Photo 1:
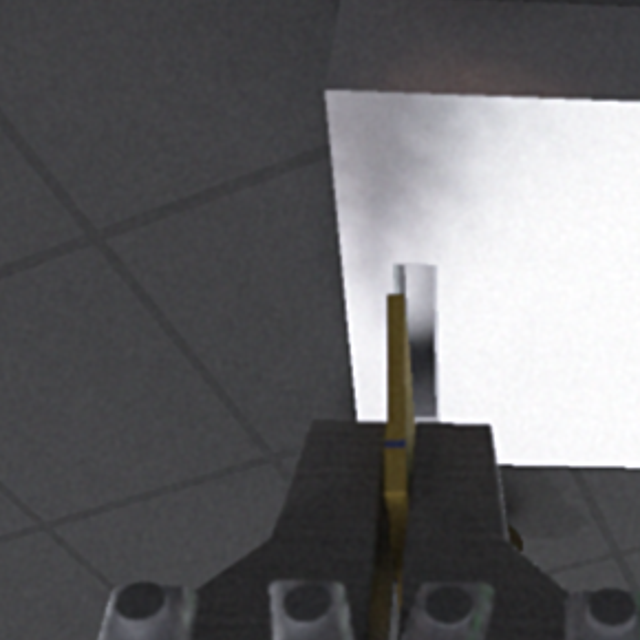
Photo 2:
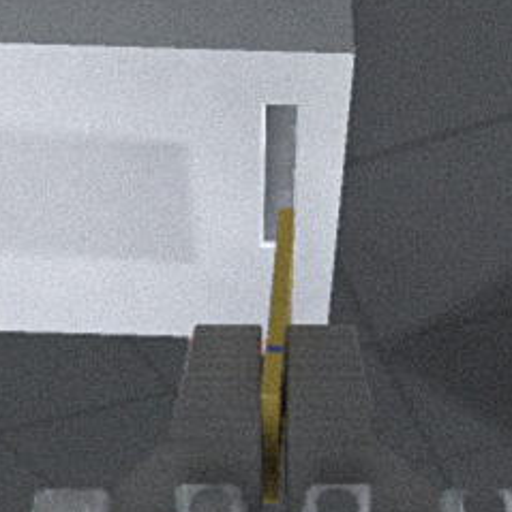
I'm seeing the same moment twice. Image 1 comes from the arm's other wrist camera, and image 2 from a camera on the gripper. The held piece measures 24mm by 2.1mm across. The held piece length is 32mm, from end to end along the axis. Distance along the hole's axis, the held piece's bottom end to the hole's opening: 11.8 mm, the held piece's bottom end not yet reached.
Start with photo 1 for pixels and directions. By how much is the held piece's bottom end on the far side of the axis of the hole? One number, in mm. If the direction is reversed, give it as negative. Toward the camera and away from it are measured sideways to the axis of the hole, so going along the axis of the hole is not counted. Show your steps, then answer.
Photo 1: leading end at x=402, y=370, hole at x=418, y=349
Photo 2: leading end at x=286, y=268, hole at x=279, y=181
Let g be the gap along the axis, d the offset away from photo 1's camera, and s the offset to the right in photo 1
s ≈ -1.9 mm
In photo 1 it looks 2.8 mm out along the axis: 0.65 g + 0.76 d + 0.01 s = 2.8
In photo 2 it looks 12.5 mm out along the axis: 0.65 g - 0.76 d - 0.07 s = 12.5
Solving: g = 11.7 mm, d = -6.3 mm
Answer: -6.3
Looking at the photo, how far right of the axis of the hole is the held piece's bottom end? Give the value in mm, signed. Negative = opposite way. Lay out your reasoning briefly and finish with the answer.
Leading end at x=402, y=370, hole at x=418, y=349
Gap along the axis ≈ 11.8 mm
Pushed straight in, it lands at x=406, y=310
Its miss has a component of 14.2 px left
Scale that way ≈ 7.53 px/mm
Offset = 14.2 / 7.53 = 1.9 mm
Answer: -1.9
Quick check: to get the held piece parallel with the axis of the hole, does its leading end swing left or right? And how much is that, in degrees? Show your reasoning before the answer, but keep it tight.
Leading end at x=402, y=370
30 mm back along its center line: x=403, y=554
If it were straight, that would be at x=389, y=554
The difference has a component of 14.0 px right
At about 9.22 px/mm, that's 14.0 / 9.22 = 1.5 mm
Its tail end leans asin(1.5 / 30) = 3° that way, so its leading end points left
Answer: right, 3 deg
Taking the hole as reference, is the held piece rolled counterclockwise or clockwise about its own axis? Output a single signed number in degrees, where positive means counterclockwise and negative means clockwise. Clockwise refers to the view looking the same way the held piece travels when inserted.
1
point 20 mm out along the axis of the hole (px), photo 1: x=412, y=453
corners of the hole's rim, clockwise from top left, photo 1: x=397, y=267, x=432, y=268, x=436, y=420, x=405, y=419
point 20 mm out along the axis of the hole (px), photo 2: x=277, y=279
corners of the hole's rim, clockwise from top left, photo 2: x=265, y=106, x=298, y=107, x=291, y=245, x=262, y=244
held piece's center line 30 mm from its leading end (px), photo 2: x=271, y=441
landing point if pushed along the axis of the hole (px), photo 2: x=287, y=213
